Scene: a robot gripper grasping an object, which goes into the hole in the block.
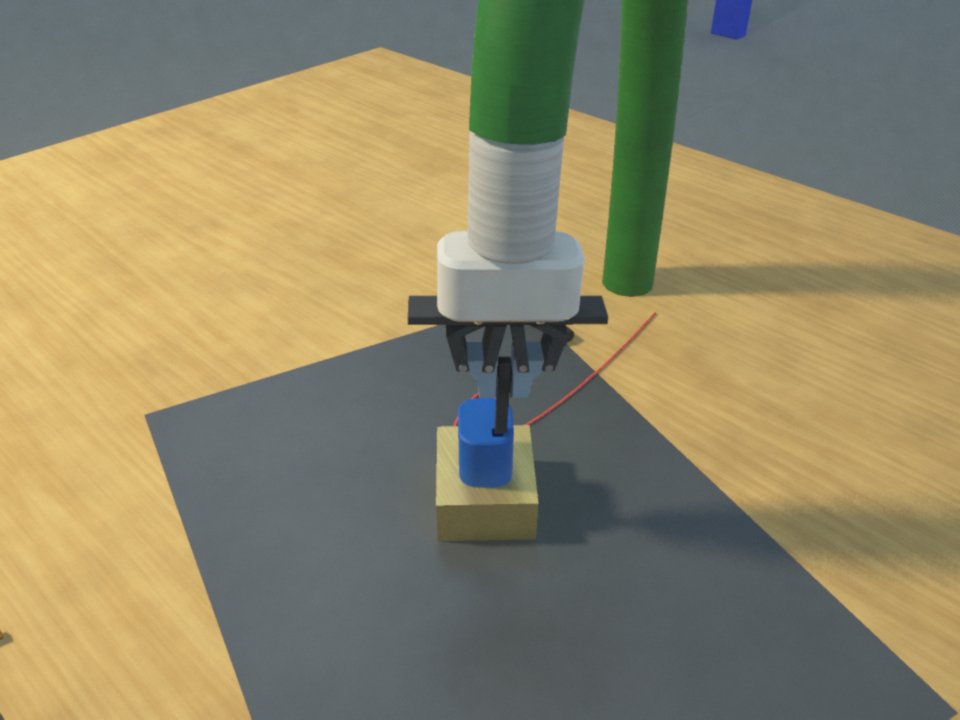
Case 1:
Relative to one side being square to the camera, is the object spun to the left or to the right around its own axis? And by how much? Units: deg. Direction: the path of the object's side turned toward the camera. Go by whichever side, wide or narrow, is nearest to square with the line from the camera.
Hard to tell from this view: probably between 15° left and 14° right. I'd look again from closer, or from another side.
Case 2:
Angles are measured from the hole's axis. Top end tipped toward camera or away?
away
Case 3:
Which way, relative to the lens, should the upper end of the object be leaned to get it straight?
Toward the lens
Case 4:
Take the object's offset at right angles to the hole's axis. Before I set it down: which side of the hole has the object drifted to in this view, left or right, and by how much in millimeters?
Right, 1.6 millimeters
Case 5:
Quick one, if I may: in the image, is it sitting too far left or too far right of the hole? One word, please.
right
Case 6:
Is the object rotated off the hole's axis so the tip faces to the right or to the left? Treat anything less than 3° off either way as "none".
none
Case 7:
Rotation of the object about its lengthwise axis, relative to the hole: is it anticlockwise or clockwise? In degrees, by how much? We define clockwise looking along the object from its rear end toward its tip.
Unclear from this view: somewhere between 10° clockwise and 19° anticlockwise. I'd look again from closer, or from another side.
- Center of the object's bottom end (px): x=500, y=430
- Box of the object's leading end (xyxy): [495, 426, 506, 433]
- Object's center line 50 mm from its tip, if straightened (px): x=502, y=366
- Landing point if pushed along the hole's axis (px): x=500, y=432
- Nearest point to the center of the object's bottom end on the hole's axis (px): x=498, y=430
